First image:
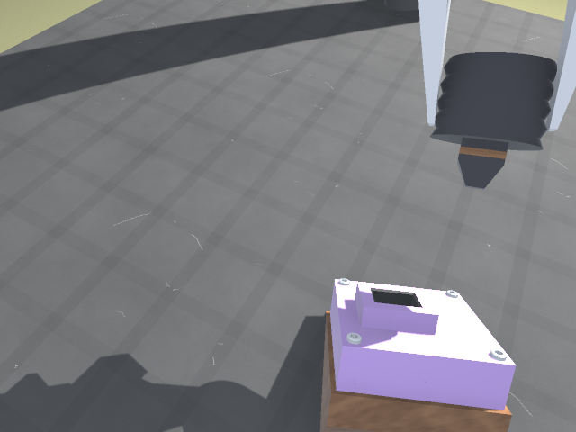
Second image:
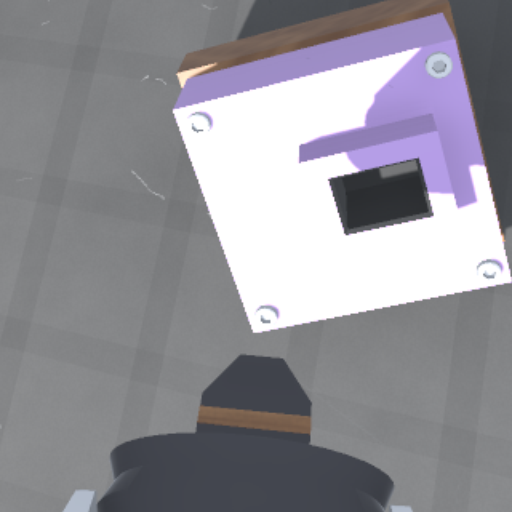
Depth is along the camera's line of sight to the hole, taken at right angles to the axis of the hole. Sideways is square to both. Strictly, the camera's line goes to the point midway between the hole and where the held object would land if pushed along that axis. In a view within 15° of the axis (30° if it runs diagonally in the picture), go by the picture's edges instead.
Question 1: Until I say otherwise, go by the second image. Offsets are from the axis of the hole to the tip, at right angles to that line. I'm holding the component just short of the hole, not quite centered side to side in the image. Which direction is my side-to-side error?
Leftward.
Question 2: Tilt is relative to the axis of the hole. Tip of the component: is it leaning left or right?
Right.
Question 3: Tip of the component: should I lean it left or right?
Left.
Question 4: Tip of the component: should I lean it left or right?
Left.
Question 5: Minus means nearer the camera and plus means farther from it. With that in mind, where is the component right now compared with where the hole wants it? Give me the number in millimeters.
+1.5 mm
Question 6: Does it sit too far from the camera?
Yes.
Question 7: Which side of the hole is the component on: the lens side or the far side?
the far side
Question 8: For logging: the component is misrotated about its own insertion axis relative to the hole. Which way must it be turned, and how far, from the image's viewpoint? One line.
counterclockwise 19.4 degrees
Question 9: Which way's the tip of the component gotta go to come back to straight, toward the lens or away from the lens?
Away
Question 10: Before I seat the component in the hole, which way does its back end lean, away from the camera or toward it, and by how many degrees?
Away from the camera, by 13.3 degrees.
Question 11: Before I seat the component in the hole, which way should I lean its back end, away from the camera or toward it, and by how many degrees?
Toward the camera, by 13.3 degrees.
